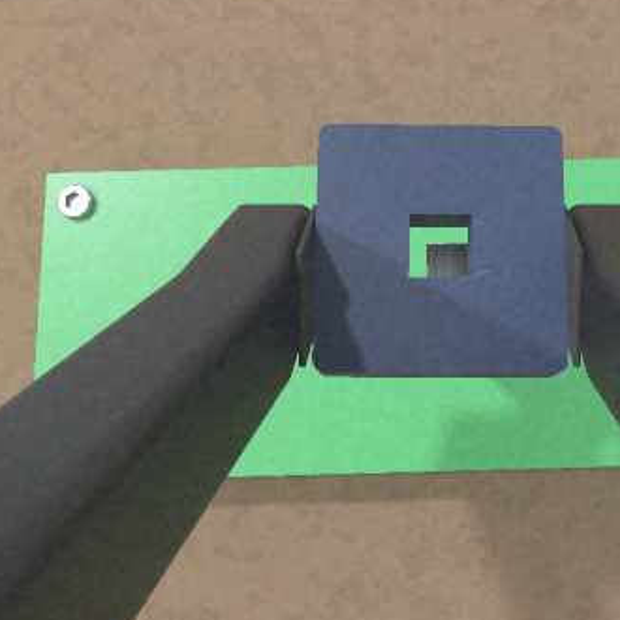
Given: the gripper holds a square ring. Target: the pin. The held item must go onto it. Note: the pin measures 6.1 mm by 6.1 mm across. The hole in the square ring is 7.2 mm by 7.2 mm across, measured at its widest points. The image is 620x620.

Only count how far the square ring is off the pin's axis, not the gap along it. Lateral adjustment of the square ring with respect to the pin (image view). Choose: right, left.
Right
